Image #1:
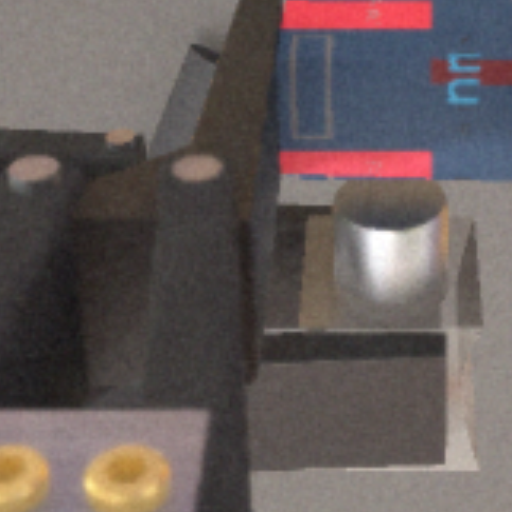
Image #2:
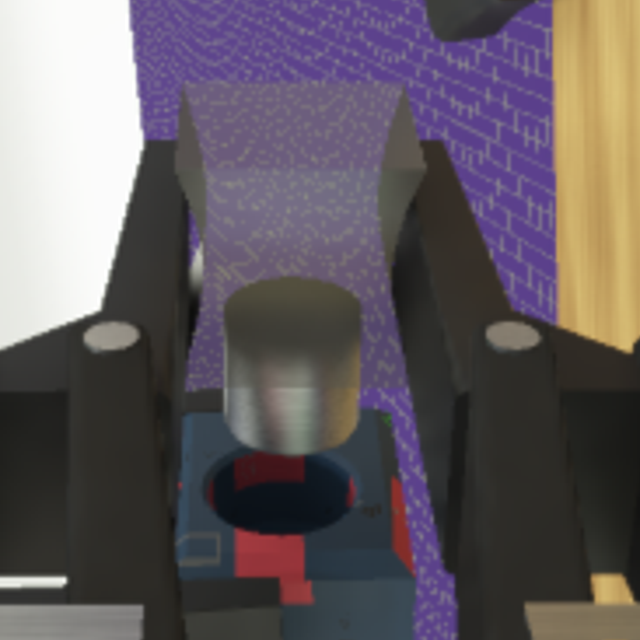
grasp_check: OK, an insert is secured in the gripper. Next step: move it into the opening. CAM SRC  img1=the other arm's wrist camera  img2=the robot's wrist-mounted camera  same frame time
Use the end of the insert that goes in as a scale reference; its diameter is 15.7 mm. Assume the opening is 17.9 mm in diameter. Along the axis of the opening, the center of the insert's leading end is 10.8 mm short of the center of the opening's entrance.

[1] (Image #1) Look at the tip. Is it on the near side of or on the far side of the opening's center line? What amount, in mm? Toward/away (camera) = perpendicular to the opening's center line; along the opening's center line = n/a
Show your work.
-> Image #1: tip at (390, 198), opening at (404, 134)
Image #2: tip at (291, 419), opening at (281, 486)
Let g be the gap along the axis, d the offset away from image #1's camera, and s the offset to the right in image #1
s ≈ -1.8 mm
In image #1 it looks 8.6 mm out along the axis: 0.86 g - 0.5 d = 8.6
In image #2 it looks 1.3 mm across the axis (right is positive): 1.0 d - 0.02 s = 1.3
Solving: g = 10.7 mm, d = 1.3 mm
Final answer: 1.3 mm to the far side
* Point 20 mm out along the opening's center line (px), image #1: (402, 260)
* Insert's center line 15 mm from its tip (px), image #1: (391, 287)
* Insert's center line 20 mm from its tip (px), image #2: (294, 268)
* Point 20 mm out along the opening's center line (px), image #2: (278, 344)
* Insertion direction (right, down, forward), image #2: [0.02, 0.88, 0.47]
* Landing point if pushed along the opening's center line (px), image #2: (292, 494)
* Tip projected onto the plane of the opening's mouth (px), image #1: (390, 129)
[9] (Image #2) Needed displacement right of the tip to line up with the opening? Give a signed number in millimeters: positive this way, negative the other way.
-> -1.3
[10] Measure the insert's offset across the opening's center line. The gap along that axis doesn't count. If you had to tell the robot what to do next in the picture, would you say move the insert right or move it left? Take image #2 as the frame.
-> I'd say move it left.
